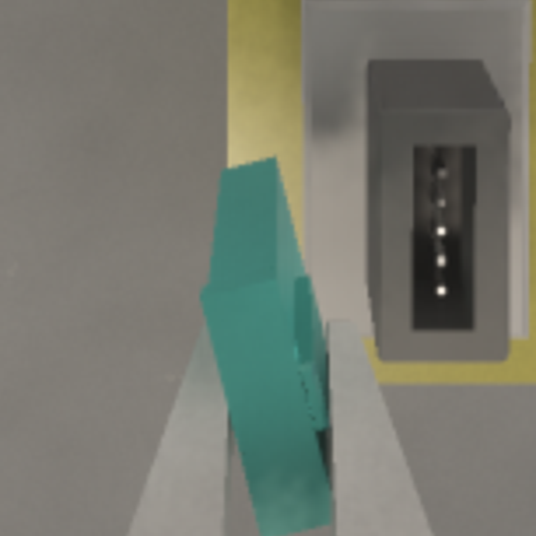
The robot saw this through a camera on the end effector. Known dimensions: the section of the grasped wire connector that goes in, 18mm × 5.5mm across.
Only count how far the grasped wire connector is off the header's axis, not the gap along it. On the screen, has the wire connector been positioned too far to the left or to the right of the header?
It has been positioned too far to the left.
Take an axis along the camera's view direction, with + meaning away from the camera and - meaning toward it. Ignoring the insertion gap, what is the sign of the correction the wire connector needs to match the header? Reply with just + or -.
+
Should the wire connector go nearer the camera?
No
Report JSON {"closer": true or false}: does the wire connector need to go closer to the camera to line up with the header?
{"closer": false}
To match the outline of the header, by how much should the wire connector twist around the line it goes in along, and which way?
Clockwise, 13.8°.
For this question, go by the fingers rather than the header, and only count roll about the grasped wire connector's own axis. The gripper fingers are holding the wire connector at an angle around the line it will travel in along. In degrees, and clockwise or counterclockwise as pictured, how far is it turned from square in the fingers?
13.8 degrees, counterclockwise
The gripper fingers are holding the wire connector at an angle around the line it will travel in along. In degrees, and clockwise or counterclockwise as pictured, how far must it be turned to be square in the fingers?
13.8 degrees, clockwise
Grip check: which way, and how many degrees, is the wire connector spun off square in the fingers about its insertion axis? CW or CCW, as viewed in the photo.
CCW 13.8°
